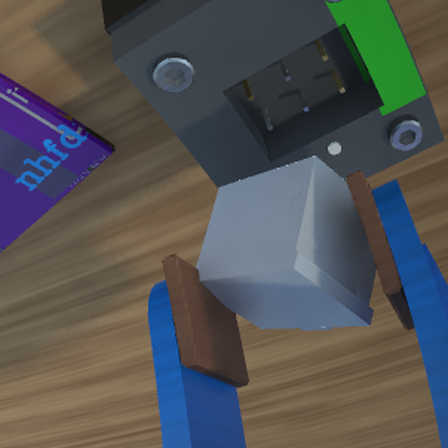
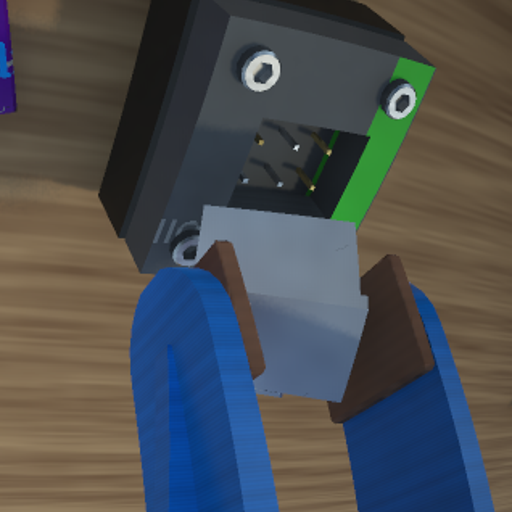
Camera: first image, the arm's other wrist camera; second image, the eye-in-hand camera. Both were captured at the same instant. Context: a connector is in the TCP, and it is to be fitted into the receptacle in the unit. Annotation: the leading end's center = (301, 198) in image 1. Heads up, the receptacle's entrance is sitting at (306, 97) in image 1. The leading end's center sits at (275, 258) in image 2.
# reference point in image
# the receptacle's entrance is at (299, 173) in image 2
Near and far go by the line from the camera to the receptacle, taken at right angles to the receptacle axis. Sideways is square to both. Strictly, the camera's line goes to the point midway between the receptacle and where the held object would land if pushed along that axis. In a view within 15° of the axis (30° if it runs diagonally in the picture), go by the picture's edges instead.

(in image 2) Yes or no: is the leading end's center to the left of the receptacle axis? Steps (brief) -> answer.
Leading end at (275, 258), receptacle at (299, 173)
Gap along the axis ≈ 9.6 mm
Pushed straight in, it lands at (243, 209)
Its miss has a component of 66.3 px left
Scale that way ≈ 7.18 px/mm
Offset = 66.3 / 7.18 = 9.2 mm
=> Yes
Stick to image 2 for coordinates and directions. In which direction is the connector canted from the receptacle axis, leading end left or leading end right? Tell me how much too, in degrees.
22 degrees right
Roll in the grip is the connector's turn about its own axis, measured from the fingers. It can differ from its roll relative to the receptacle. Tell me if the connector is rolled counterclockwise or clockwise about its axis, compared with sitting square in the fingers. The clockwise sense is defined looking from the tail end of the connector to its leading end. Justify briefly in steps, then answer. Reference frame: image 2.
Across its leading end, its midline runs from (203, 250) to (346, 268)
Square in the fingers, that would run from (209, 228) to (336, 288)
So it's rolled about 22° counterclockwise
=> Counterclockwise
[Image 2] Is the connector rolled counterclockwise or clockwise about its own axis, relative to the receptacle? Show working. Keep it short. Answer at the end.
Across its leading end, its midline runs from (203, 250) to (346, 268)
Matched to the receptacle, that would run from (208, 230) to (337, 287)
So it's rolled about 20° counterclockwise
=> Counterclockwise
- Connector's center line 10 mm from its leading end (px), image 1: (284, 268)
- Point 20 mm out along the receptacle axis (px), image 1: (348, 206)
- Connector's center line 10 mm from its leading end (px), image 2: (271, 315)
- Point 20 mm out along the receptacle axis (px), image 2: (376, 280)
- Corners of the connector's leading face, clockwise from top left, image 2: (204, 203), (354, 221), (336, 310), (201, 292)
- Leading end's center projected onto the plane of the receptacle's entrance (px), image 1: (286, 150)
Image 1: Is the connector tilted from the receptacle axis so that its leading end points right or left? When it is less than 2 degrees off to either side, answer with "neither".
Right
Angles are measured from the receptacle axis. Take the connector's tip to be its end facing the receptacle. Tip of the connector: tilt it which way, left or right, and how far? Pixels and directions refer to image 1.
27° to the left
